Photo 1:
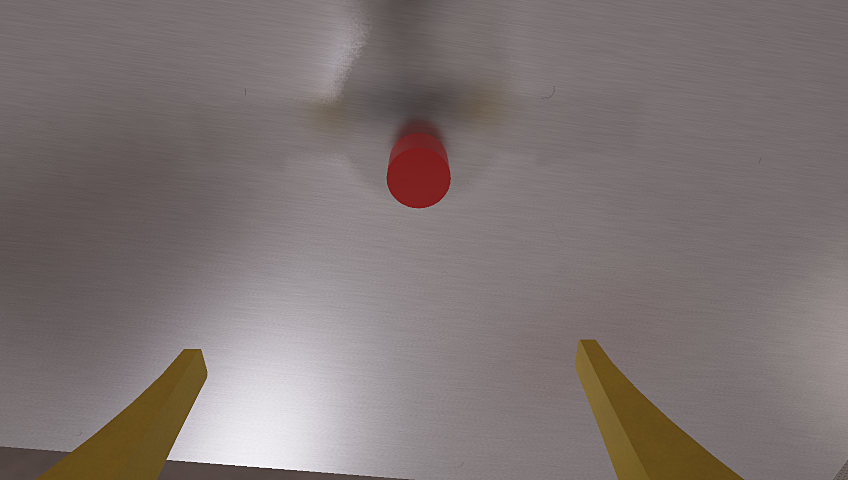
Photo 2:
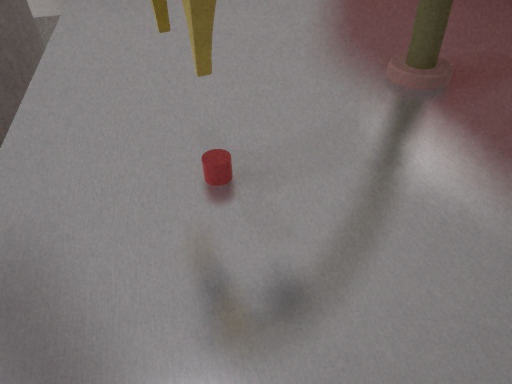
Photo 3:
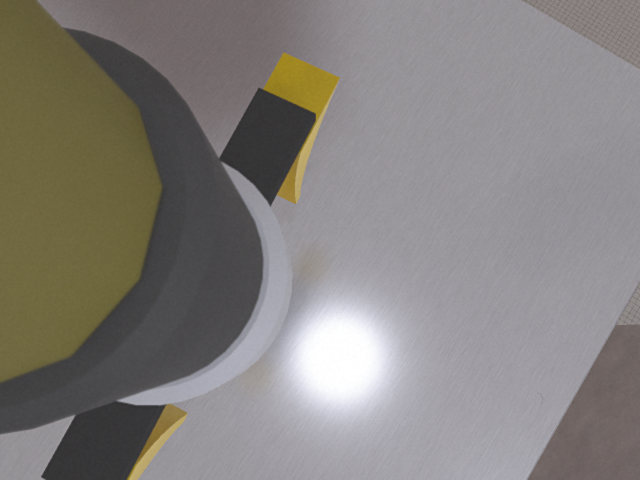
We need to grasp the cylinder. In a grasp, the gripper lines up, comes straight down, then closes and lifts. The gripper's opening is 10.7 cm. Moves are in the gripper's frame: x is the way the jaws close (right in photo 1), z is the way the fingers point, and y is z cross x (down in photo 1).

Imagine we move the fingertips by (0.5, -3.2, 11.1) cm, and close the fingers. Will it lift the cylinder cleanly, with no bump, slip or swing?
No.
